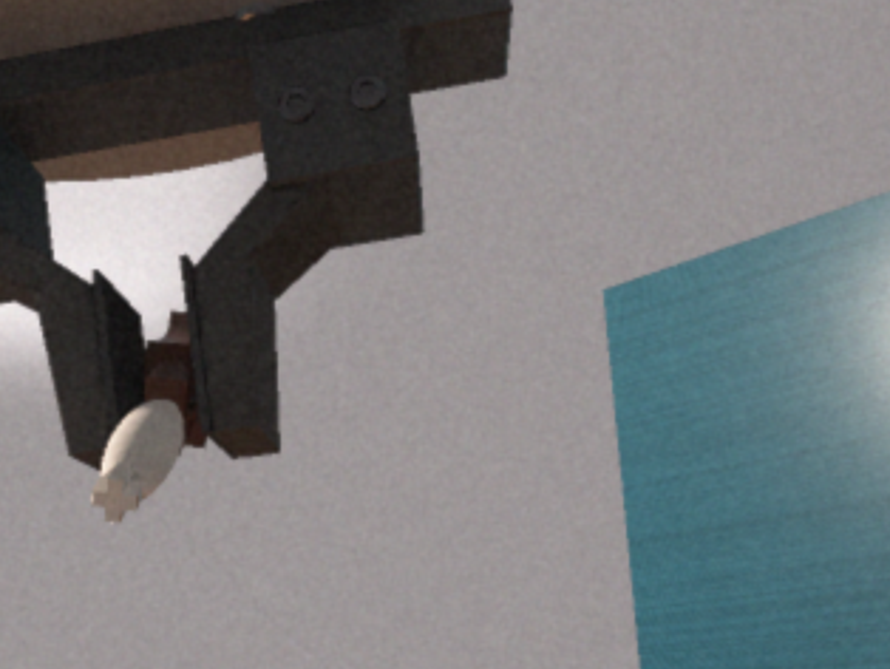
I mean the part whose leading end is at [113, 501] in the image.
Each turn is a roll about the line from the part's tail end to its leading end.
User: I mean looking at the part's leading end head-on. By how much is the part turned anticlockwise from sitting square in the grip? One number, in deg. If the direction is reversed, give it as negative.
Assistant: -16

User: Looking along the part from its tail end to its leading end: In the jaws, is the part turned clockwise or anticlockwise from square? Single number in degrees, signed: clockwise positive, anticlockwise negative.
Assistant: -16
